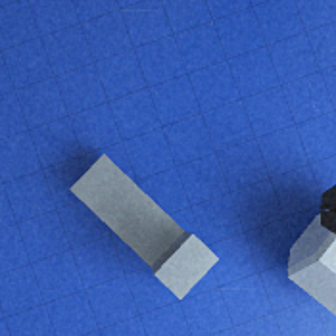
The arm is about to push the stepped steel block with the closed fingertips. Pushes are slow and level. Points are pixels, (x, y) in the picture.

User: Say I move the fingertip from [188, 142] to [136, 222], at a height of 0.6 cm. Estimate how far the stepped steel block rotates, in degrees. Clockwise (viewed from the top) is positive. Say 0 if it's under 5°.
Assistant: -31
